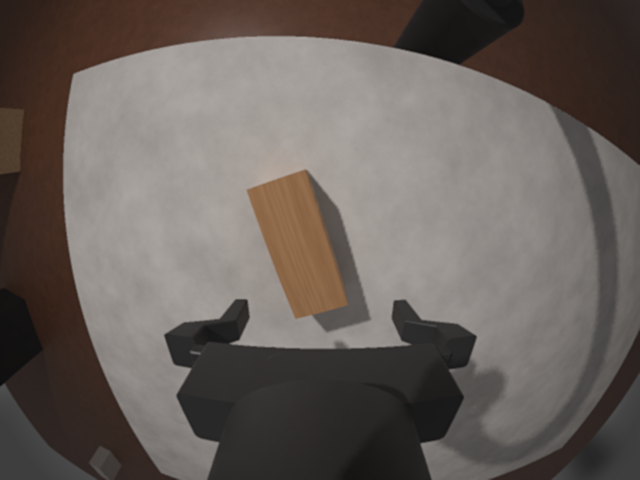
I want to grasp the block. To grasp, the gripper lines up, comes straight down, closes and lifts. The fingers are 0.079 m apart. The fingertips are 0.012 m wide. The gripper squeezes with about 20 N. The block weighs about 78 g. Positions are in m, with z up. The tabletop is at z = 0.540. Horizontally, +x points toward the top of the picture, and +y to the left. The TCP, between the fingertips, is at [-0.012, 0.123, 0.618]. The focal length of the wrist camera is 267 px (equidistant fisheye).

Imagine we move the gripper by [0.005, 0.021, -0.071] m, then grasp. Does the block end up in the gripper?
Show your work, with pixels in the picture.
Open fingertips: [245, 259] and [344, 260]
Their height above the table: 0.007 m
Way in: clear.
The fingers overlap it by 0.025 m from their tips.
Width at the pads: 0.043 m
Once gripped, the pads press on it about 10° from head-on.
Weight: about 78 g
Center of mass: [300, 244], 0.016 m horizontally from the middle of where it's gripped
The pads can hold that.
Answer: Yes.

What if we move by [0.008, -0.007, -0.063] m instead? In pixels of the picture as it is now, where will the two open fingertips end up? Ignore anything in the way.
[277, 258] and [382, 259]

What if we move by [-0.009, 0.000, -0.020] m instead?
[258, 306] and [383, 307]
